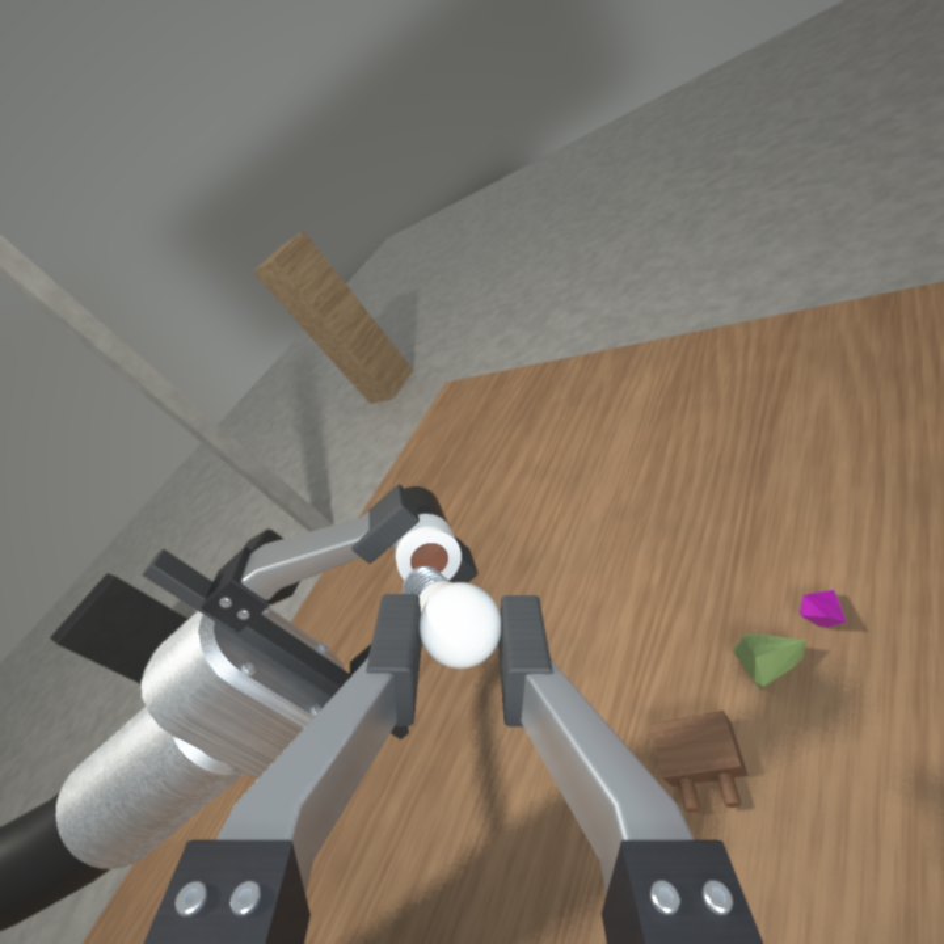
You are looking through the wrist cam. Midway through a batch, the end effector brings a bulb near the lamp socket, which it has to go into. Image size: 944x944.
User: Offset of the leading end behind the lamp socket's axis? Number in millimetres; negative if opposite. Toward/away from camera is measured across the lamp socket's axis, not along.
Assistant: -8.4

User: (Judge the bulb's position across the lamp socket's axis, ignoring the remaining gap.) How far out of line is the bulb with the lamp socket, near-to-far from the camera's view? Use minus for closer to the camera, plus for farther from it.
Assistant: -8.4 mm

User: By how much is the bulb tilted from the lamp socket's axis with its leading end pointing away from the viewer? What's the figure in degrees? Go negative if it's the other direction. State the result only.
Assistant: 5

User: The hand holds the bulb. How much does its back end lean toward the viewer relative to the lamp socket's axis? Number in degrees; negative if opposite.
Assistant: 5

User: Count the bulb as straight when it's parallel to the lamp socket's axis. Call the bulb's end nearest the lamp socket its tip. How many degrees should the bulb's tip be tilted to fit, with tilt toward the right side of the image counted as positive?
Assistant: 15°

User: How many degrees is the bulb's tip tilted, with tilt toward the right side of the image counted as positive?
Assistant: -15°
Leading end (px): (421, 585)
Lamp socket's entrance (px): (429, 559)
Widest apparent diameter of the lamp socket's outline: 39 px
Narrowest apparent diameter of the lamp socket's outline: 33 px
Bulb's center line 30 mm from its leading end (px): (462, 626)
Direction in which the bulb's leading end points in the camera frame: [-0.46, -0.19, 0.87]
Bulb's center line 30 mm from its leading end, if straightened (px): (437, 645)
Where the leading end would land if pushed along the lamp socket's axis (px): (410, 545)
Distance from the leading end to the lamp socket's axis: 9.8 mm
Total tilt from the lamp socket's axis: 16°
